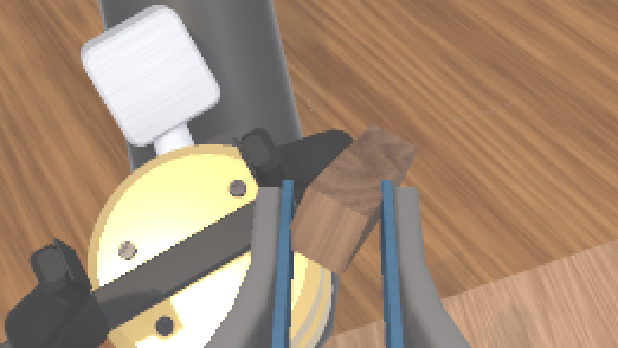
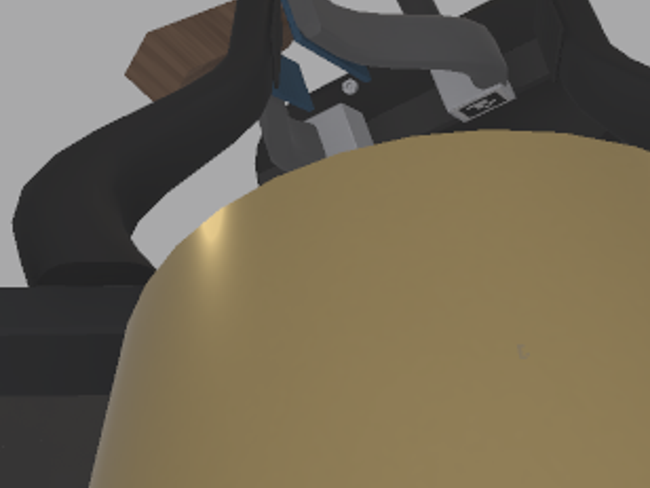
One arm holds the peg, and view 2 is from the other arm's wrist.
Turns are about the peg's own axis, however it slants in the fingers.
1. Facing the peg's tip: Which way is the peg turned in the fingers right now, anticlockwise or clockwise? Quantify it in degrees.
24 deg anticlockwise
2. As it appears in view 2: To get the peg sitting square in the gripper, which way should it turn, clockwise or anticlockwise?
Clockwise
